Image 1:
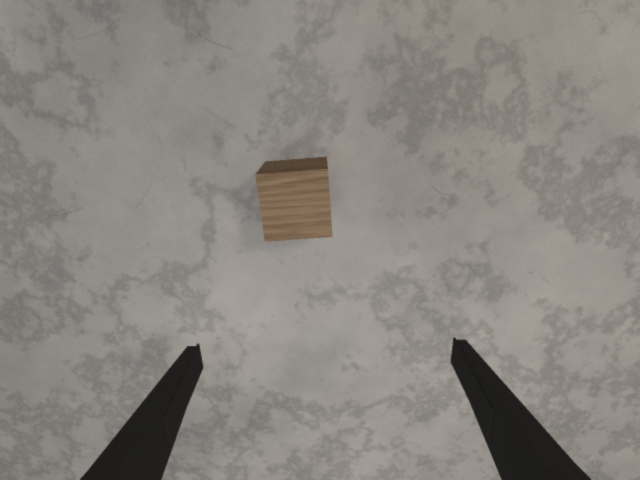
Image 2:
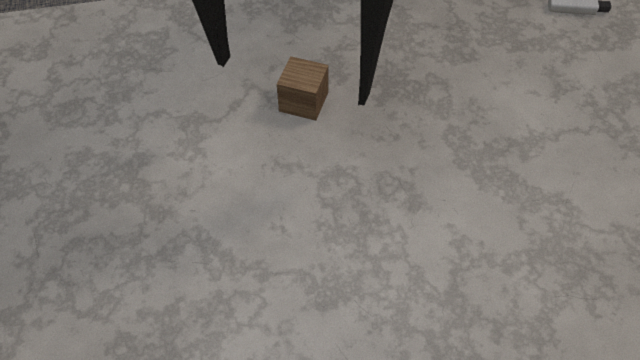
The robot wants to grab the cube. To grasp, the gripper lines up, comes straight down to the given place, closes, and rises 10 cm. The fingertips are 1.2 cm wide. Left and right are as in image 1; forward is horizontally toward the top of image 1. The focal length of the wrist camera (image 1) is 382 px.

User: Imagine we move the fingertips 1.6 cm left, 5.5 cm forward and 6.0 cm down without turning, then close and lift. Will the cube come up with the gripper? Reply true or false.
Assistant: true

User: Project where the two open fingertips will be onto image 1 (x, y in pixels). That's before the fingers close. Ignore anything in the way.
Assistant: (190, 183) and (392, 178)

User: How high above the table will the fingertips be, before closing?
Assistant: 1.6 cm

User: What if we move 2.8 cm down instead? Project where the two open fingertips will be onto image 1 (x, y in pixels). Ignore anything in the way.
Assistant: (219, 315) and (432, 310)

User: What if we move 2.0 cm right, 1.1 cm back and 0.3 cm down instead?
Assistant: (255, 372) and (494, 367)

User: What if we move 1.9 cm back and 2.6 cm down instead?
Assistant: (222, 352) and (428, 347)
